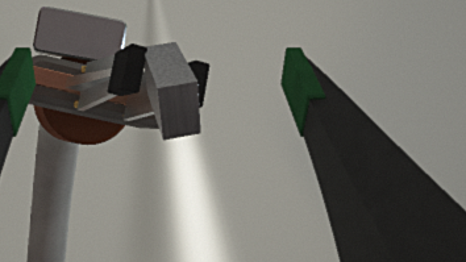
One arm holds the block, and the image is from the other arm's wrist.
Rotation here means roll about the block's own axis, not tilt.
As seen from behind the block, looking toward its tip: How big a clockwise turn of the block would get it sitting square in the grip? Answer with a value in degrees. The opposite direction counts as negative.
-25

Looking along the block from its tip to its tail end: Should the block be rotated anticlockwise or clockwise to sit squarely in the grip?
Clockwise

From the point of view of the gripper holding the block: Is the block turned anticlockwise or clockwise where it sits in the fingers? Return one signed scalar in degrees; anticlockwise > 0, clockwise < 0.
-25

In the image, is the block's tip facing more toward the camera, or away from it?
Toward

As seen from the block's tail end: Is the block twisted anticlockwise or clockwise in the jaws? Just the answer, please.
Clockwise
